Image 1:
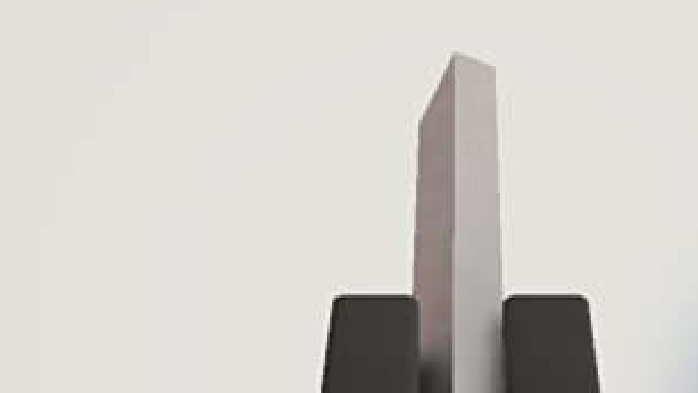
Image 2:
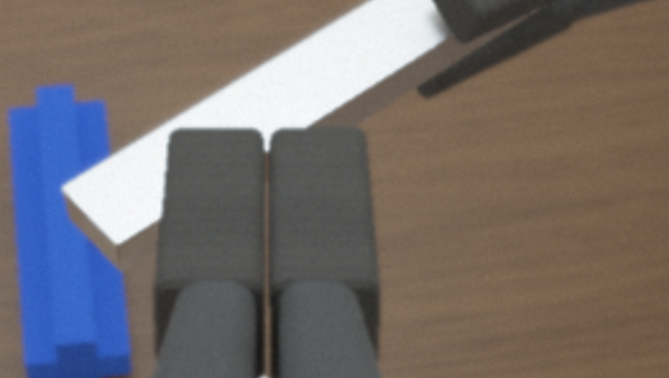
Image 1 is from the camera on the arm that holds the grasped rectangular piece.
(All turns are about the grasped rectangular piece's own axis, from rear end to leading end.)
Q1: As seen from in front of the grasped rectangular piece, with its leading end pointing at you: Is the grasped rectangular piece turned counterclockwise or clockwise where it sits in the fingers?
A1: Counterclockwise

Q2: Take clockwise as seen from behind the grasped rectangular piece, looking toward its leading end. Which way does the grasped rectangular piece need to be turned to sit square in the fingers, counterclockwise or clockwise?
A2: Counterclockwise
